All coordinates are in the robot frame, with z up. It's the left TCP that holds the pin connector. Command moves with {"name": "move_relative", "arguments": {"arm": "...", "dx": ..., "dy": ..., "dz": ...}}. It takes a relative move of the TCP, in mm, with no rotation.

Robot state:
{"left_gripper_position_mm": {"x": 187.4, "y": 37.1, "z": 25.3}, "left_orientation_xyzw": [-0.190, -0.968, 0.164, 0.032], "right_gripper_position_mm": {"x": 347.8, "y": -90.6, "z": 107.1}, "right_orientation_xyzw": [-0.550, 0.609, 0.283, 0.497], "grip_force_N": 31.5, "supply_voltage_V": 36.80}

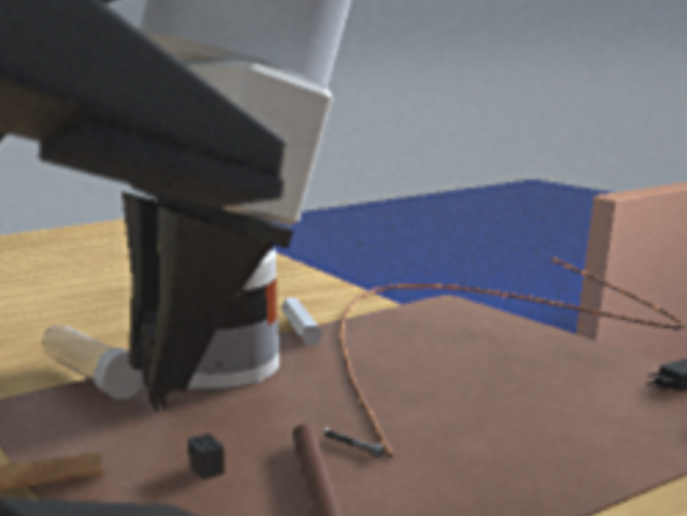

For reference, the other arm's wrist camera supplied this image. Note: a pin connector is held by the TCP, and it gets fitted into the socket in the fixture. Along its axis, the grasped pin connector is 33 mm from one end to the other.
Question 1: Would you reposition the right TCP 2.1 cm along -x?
{"name": "move_relative", "arguments": {"arm": "right", "dx": -21.0, "dy": 0.0, "dz": 0.0}}
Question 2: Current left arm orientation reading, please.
[-0.190, -0.968, 0.164, 0.032]
